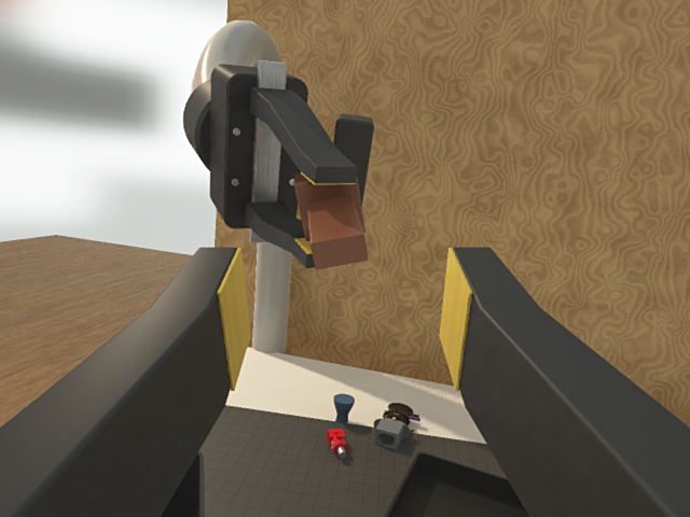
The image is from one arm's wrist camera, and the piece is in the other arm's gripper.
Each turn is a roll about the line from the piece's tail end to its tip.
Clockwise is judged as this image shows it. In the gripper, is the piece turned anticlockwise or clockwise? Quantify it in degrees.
16 degrees anticlockwise
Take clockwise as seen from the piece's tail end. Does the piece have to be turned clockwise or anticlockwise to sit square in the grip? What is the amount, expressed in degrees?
16 degrees anticlockwise
